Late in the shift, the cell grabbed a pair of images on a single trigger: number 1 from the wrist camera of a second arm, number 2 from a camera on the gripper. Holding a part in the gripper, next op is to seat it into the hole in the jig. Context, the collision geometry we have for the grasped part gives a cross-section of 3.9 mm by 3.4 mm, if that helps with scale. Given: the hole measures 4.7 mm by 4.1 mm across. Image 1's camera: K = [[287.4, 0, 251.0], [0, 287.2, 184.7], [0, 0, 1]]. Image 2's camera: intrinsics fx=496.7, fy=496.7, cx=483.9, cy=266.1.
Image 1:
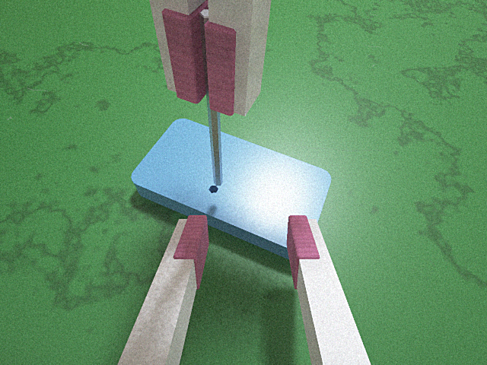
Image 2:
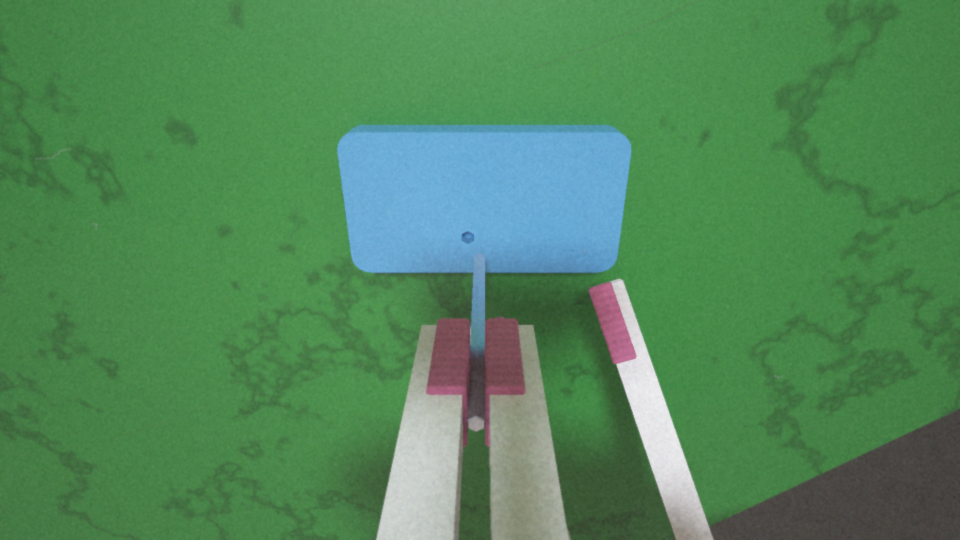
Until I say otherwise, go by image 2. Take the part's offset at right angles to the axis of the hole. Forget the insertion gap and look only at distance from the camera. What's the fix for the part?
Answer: Move it toward the camera.
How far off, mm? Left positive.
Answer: -4.1 mm
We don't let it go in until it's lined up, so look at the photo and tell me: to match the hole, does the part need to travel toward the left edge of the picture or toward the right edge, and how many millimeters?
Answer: Toward the left edge, 4.1 mm
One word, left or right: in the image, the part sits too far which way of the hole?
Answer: right
